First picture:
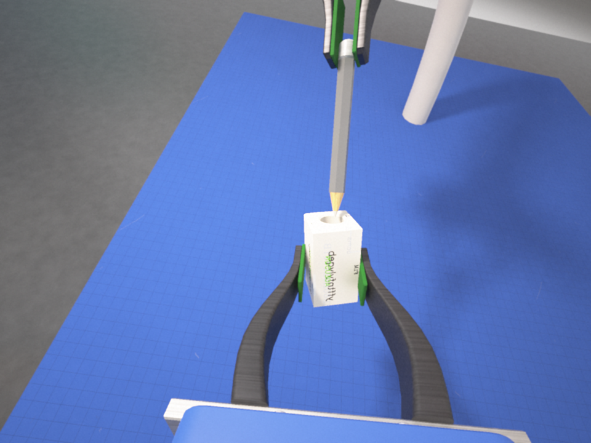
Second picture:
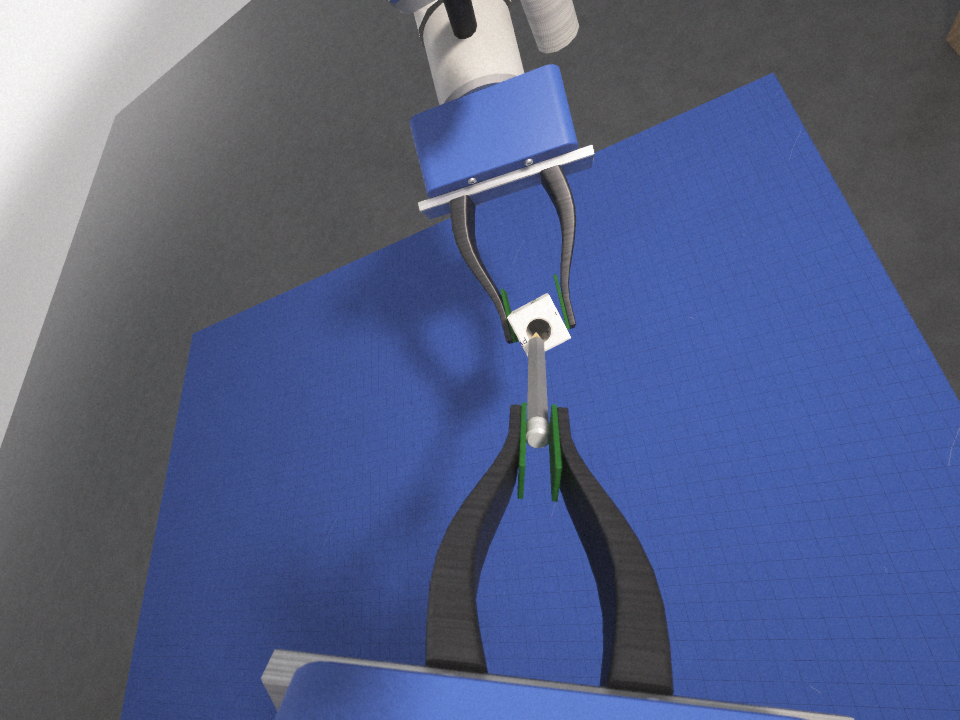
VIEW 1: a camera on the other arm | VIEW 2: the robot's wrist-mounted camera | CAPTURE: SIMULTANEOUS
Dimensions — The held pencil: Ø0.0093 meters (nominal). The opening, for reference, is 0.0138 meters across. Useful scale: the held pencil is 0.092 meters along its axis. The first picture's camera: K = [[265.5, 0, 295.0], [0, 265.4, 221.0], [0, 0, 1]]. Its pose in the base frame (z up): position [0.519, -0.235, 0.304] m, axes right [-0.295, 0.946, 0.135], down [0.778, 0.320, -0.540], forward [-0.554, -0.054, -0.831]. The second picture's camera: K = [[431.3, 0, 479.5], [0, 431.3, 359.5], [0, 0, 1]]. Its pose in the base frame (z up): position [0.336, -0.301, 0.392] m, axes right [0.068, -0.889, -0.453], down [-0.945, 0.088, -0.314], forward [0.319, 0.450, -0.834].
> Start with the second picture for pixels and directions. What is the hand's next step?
Tilt the held pencil's back end 18° toward the top of the picture, pivoting on its leading end. Then slide it straight in.

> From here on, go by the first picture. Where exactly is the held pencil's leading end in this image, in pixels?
(335, 216)

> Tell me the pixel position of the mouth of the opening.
(332, 218)

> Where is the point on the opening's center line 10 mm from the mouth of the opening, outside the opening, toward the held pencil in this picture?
(332, 201)

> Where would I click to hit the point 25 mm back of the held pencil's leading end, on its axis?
(338, 171)

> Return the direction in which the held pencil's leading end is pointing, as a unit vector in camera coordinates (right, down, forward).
[-0.06, 0.99, 0.10]

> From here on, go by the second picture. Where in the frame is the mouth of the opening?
(538, 331)

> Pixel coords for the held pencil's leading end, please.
(536, 333)

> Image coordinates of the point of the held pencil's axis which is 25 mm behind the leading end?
(536, 354)

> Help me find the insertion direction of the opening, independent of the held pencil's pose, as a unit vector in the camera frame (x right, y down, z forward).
[0.13, -0.18, 0.98]

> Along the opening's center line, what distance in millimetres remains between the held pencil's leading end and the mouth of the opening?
0.8 mm

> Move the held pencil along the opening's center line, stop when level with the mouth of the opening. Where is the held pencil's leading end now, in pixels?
(536, 333)

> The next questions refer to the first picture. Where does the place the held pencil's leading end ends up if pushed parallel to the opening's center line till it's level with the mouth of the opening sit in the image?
(335, 218)

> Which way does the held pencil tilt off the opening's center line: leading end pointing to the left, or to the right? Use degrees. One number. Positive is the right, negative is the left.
-3

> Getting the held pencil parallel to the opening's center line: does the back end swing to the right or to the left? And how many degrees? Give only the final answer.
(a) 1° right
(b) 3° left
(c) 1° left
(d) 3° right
b
